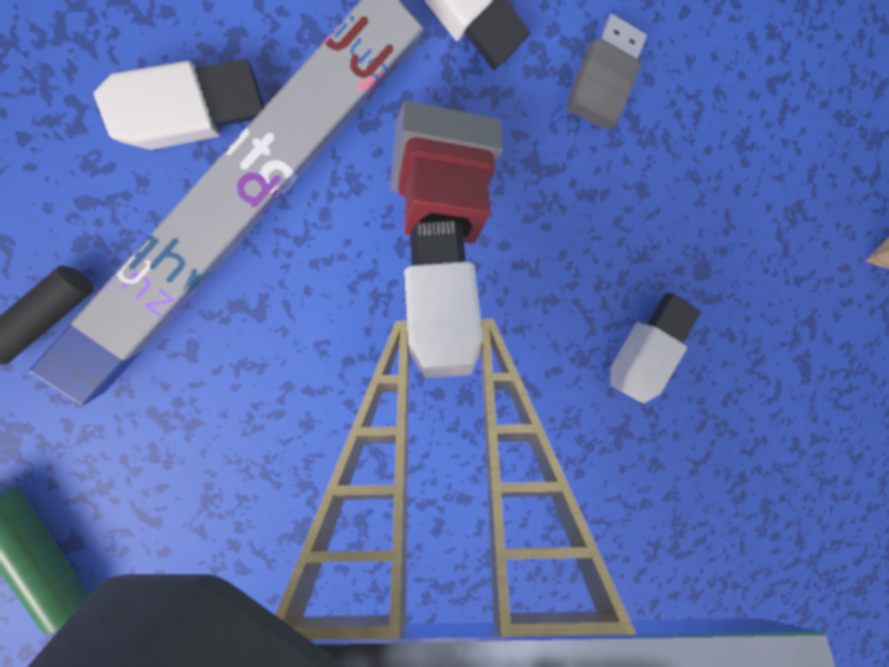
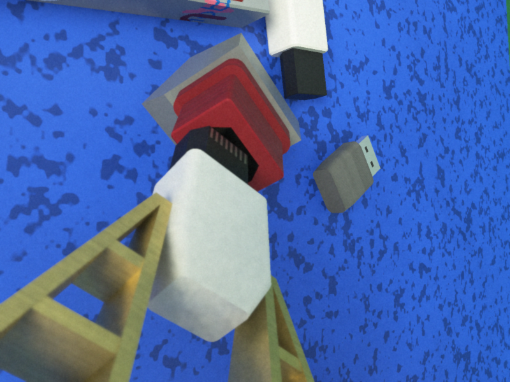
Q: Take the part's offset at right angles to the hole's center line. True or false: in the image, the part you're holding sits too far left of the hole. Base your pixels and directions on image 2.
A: True
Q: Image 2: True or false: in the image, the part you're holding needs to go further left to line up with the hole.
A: False
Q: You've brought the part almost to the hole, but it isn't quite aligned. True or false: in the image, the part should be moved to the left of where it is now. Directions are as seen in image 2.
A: False
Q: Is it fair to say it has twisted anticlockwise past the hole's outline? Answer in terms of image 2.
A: Yes
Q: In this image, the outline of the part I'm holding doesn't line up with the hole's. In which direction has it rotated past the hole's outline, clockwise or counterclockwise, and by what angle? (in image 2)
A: Counterclockwise, 14°.
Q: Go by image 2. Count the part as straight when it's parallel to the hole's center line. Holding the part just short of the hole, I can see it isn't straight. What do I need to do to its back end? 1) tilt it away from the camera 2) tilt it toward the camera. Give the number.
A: 2
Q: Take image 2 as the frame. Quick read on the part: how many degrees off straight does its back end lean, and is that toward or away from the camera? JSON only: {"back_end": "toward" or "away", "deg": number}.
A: {"back_end": "away", "deg": 3}
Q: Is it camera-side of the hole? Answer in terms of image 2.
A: Yes.
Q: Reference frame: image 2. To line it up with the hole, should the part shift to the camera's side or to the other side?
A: the other side
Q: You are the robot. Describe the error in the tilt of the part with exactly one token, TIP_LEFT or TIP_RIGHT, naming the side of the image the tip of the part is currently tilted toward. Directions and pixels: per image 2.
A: TIP_LEFT
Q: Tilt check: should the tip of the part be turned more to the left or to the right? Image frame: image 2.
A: right
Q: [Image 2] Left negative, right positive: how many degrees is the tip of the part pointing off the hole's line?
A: -2°
